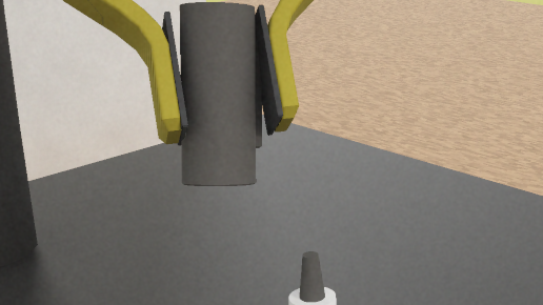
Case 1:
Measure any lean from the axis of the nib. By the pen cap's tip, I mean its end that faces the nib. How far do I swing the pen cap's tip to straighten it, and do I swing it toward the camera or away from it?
17°, away from the camera

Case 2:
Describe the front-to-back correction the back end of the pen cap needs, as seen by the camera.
Leaning toward the camera

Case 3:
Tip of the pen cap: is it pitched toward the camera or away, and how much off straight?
Toward, 17°

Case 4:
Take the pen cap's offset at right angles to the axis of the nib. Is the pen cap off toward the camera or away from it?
toward

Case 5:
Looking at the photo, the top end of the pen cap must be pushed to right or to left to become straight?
left

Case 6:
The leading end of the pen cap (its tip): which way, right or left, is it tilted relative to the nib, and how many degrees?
Left, 3°

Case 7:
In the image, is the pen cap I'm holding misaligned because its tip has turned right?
No

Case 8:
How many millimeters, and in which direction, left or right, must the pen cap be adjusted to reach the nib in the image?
19 mm, right
